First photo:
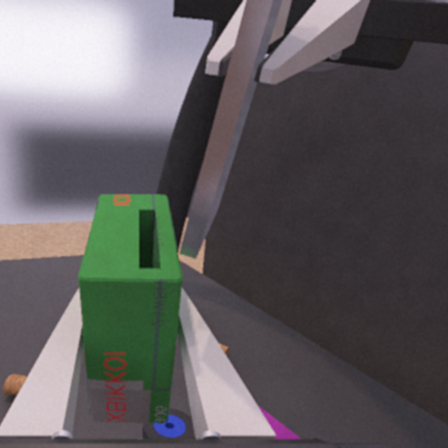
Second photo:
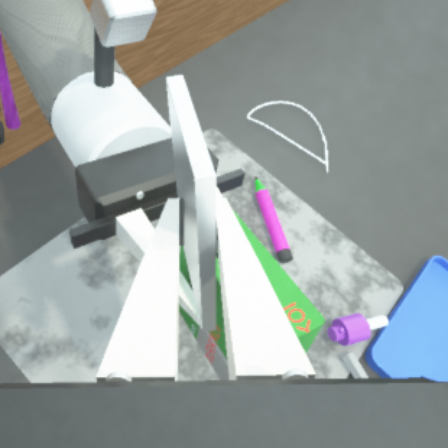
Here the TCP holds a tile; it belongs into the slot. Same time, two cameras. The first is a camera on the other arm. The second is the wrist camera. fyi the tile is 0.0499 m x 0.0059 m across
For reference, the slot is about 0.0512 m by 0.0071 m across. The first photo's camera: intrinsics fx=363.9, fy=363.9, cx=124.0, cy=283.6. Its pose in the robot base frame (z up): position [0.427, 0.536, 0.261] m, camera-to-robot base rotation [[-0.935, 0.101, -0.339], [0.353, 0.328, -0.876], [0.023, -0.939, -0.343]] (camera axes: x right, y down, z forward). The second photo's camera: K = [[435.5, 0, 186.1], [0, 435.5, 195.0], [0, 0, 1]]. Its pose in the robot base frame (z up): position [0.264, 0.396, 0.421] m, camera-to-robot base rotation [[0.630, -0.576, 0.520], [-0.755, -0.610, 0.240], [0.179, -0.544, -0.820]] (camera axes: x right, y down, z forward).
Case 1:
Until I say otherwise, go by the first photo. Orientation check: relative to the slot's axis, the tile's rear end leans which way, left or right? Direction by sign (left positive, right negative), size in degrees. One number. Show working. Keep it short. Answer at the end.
Tip at [200, 229]
50 mm back along its center line: [243, 83]
If it were straight, that would be at [219, 81]
The difference has a component of 24.4 px right
At about 3.32 px/mm, that's 24.4 / 3.32 = 7.3 mm
Its rear end leans asin(7.3 / 50) = 8° that way, so its tip points left
Final answer: -8
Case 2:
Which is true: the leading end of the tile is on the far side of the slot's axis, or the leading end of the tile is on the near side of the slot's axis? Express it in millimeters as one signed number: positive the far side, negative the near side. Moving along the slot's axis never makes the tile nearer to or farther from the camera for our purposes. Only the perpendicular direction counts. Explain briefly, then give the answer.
The first photo: tip at [200, 229], slot at [148, 234]
The second photo: tip at [197, 281], slot at [230, 265]
Let g be the gap along the axis, d the offset away from the first photo's camera, and s the offset to the right in the first photo
s ≈ 19.8 mm
In the first photo it looks 2.6 mm out along the axis: 0.9 g + 0.43 d - 0.03 s = 2.6
In the second photo it looks -11.4 mm out along the axis: 0.62 g - 0.62 d - 0.49 s = -11.4
Solving: g = 1.5 mm, d = 4.3 mm
Final answer: 4.3
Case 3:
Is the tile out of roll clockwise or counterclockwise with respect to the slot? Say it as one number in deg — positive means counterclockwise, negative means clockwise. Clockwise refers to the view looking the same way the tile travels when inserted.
-19
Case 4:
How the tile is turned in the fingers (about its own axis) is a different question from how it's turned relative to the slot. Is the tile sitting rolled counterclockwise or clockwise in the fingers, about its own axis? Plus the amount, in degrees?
Counterclockwise, 10°
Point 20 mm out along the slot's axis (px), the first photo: [150, 183]
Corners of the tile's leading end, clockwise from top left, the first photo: [204, 207], [217, 210], [195, 259], [178, 254]
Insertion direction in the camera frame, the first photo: [0.00, 0.83, 0.55]
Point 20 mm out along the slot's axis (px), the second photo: [237, 238]
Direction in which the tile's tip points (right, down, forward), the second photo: [0.05, 0.67, 0.74]
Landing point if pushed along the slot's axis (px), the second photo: [197, 283]
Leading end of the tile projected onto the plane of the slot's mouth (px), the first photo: [200, 232]
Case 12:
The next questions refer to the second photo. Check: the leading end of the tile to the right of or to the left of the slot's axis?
Left
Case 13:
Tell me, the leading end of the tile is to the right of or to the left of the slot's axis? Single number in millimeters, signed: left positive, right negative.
13.7
